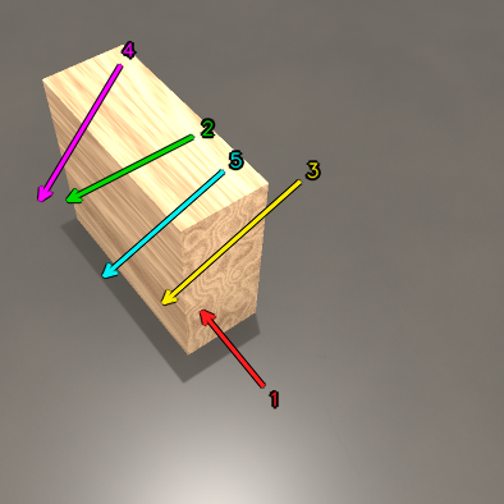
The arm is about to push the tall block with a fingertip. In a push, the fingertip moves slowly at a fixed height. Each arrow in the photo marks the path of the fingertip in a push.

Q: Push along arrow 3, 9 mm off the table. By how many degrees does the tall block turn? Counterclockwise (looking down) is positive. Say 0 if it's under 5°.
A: -39
